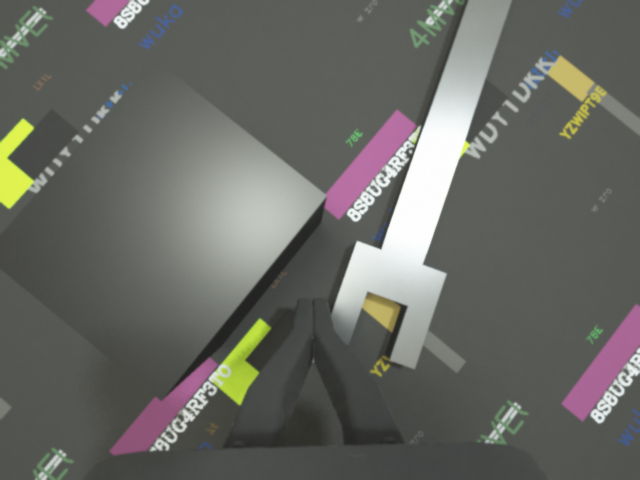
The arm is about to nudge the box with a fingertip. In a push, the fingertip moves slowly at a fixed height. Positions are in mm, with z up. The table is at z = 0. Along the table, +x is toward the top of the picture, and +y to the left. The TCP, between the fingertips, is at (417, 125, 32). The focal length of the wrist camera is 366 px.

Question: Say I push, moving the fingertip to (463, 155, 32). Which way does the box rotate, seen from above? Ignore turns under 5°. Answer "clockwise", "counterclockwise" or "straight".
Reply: counterclockwise

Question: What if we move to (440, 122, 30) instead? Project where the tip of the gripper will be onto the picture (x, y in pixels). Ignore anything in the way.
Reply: (317, 265)
